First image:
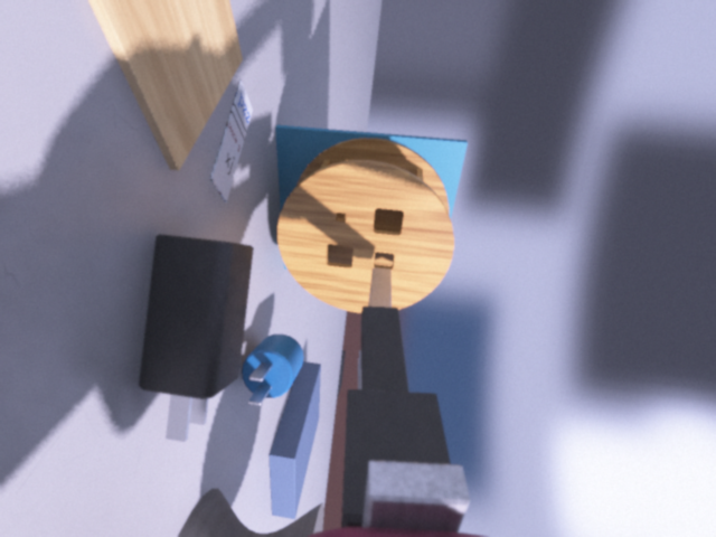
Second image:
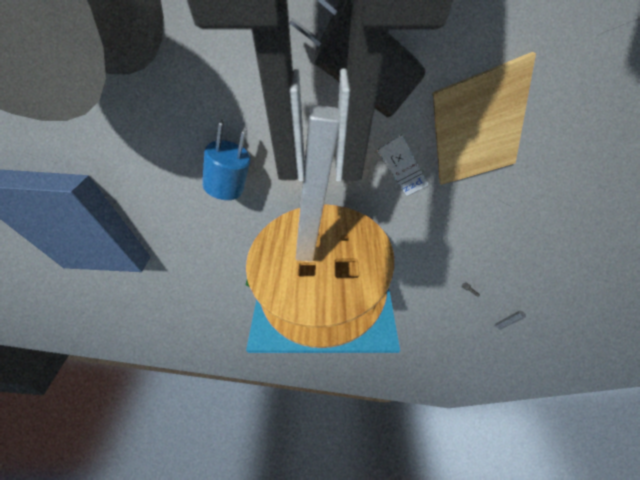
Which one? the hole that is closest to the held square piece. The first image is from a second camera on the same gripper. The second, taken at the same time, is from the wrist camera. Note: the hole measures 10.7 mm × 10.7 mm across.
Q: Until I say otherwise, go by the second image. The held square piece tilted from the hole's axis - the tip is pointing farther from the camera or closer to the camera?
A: Farther
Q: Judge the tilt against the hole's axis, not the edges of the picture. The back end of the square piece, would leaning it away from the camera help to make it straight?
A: Yes
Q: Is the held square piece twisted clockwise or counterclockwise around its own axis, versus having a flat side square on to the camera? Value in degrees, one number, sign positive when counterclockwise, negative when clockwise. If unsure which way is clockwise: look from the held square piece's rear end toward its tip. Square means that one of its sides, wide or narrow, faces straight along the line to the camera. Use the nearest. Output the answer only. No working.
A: +4.3
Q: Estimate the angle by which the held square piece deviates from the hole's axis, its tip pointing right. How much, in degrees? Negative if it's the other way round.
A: -10.8
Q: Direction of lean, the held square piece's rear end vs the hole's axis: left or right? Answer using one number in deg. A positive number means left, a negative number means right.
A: -10.8
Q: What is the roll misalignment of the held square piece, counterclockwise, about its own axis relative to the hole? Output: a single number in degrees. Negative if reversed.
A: +1.1
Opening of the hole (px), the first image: (383, 261)
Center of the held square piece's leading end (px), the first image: (381, 277)
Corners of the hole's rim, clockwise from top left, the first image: (374, 252), (394, 254), (392, 270), (373, 267)
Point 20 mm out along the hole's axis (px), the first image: (381, 283)
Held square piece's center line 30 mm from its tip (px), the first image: (379, 305)
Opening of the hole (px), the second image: (307, 268)
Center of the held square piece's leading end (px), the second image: (304, 254)
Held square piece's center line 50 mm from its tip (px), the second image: (314, 185)
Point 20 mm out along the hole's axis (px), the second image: (303, 248)
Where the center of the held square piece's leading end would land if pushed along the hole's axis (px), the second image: (307, 268)
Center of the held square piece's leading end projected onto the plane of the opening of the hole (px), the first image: (383, 260)
